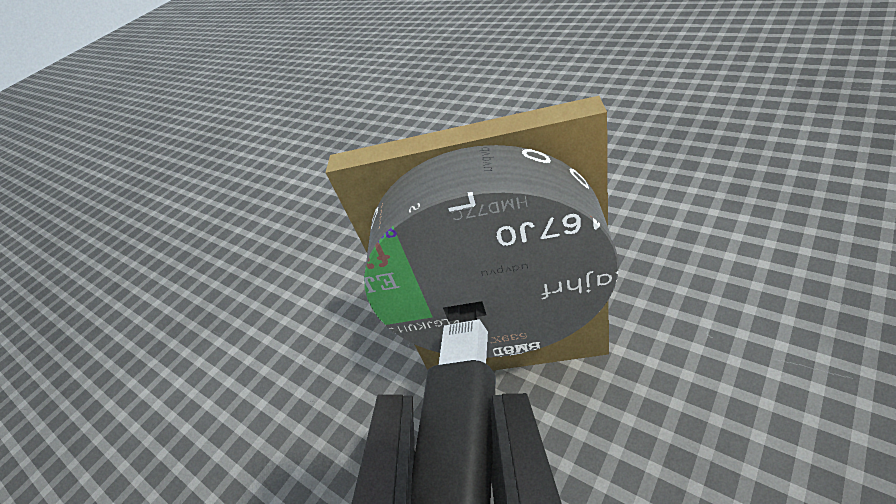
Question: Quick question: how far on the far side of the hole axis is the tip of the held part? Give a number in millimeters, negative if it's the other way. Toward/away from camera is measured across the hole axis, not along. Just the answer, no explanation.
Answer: 0.2

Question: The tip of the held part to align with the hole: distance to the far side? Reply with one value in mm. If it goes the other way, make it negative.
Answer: -0.2
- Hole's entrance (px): (464, 311)
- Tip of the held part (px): (465, 328)

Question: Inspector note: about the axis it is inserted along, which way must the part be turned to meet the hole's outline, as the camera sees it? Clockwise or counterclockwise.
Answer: clockwise

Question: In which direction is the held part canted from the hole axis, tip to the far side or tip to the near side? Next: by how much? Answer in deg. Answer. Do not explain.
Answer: 1 deg to the near side
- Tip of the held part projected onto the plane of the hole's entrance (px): (465, 311)

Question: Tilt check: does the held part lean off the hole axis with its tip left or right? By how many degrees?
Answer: 7 deg right
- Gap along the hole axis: 6.1 mm
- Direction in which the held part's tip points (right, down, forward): [0.11, -0.73, 0.68]
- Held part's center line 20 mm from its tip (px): (460, 389)
